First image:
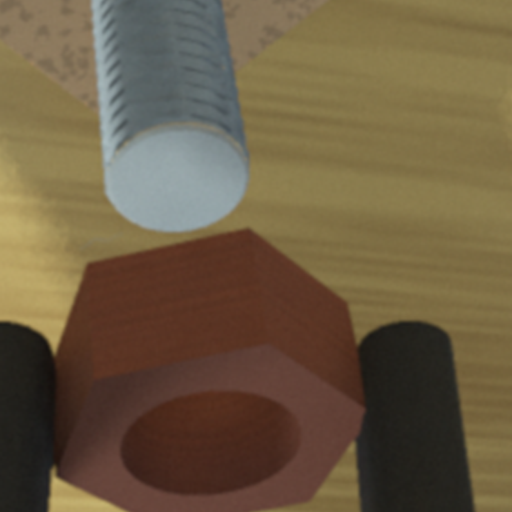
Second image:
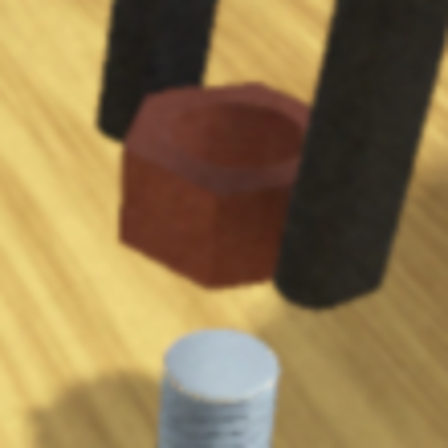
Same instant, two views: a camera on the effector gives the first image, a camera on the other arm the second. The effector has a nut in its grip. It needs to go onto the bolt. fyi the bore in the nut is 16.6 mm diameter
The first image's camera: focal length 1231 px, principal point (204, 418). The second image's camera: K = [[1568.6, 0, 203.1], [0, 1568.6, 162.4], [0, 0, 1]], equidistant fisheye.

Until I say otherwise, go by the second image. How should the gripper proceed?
It's lined up and straight, so guide it straight on.
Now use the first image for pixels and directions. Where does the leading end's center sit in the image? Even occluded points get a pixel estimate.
(196, 331)
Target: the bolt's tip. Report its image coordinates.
(178, 183)
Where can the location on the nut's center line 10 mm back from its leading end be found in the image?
(207, 414)
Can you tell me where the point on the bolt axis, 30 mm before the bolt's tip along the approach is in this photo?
(206, 407)
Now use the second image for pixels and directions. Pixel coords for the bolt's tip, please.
(220, 361)
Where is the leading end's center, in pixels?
(231, 229)
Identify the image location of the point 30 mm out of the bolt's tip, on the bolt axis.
(237, 166)
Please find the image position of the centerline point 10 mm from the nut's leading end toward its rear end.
(236, 159)
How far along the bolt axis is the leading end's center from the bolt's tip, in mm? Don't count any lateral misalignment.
20.9 mm
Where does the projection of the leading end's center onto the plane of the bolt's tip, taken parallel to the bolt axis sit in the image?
(220, 361)
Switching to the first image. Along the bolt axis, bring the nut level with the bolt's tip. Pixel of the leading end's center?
(178, 182)
